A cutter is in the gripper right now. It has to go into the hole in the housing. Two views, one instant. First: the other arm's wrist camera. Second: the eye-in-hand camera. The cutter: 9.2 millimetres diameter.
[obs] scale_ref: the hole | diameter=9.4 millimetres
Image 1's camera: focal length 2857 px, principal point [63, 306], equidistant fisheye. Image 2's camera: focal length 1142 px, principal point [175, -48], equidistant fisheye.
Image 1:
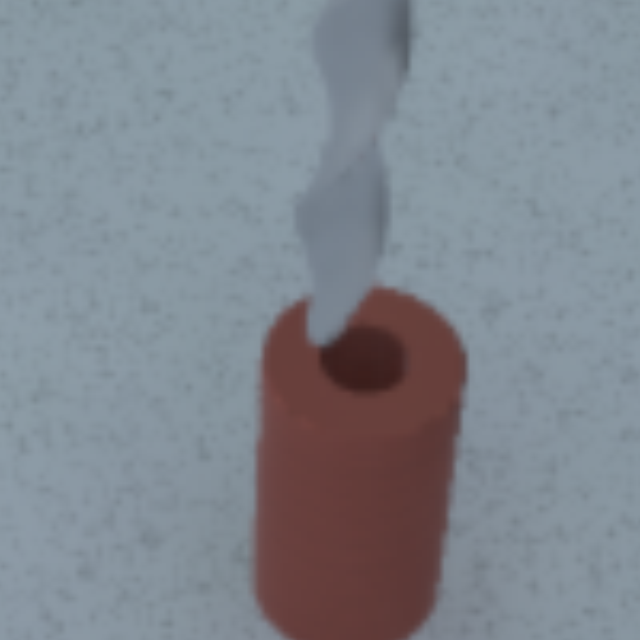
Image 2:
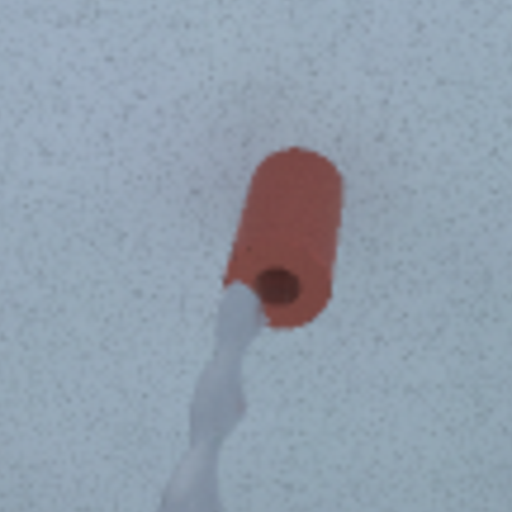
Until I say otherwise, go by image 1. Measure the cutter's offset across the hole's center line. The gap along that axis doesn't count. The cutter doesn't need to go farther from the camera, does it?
Yes, it does.

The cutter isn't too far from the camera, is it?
No, it isn't.

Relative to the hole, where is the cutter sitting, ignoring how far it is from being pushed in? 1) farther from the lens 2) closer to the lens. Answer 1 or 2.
2

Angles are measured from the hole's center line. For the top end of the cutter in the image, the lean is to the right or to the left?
right

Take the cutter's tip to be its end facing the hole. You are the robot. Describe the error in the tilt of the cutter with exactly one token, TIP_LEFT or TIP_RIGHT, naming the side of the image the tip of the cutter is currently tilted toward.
TIP_LEFT

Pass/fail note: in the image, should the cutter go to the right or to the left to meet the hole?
To the right
